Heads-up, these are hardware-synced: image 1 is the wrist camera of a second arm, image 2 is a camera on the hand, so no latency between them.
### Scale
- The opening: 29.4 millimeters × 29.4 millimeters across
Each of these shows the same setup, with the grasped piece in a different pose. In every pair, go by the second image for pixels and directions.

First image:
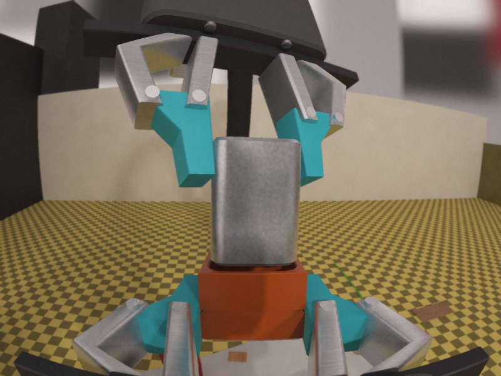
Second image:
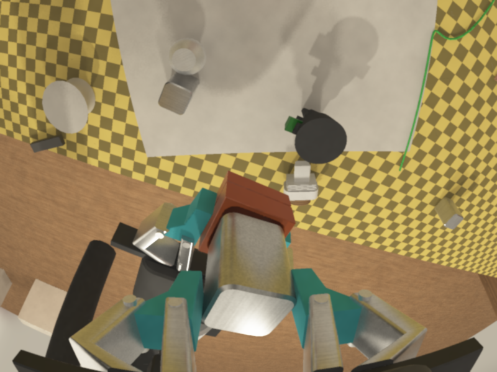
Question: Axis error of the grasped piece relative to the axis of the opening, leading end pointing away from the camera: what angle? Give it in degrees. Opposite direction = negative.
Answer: -1
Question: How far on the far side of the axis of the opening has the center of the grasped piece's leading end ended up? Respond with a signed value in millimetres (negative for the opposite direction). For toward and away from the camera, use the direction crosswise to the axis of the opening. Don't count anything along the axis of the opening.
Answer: 0.1
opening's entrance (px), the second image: (245,238)
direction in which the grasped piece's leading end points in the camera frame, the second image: [-0.03, -0.52, 0.85]

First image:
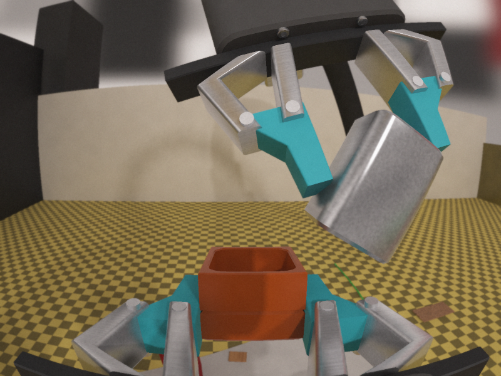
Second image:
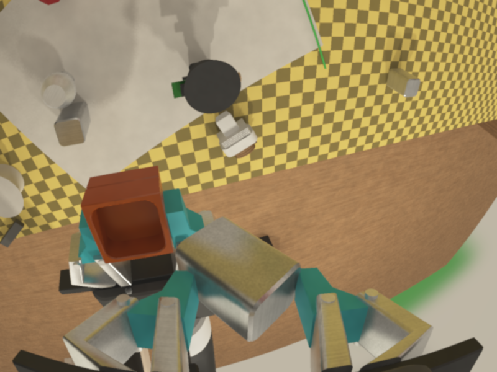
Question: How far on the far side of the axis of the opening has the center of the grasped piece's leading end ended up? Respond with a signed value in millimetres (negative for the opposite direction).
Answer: 7.3
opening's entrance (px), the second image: (129,232)
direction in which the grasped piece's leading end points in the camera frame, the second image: [-0.74, -0.39, 0.55]

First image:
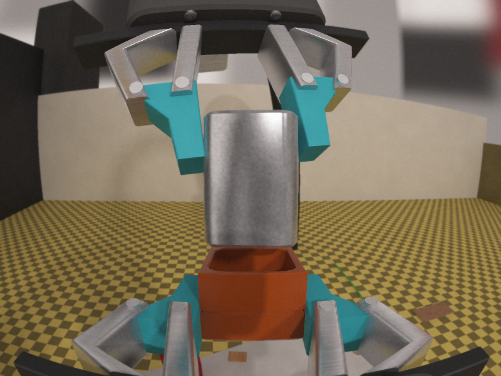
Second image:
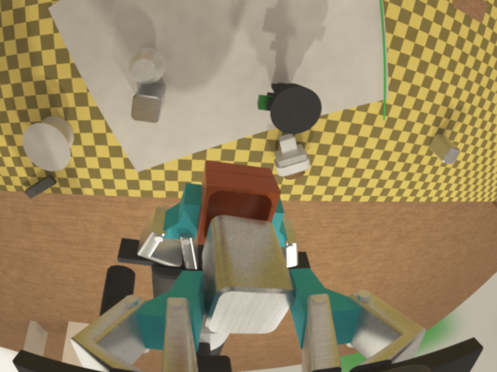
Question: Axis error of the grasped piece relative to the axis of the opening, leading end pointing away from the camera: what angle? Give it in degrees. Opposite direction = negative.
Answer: 0
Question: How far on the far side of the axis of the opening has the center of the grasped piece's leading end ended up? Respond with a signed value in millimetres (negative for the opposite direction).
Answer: 5.6
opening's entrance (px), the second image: (237,219)
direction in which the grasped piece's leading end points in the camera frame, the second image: [-0.15, -0.51, 0.85]
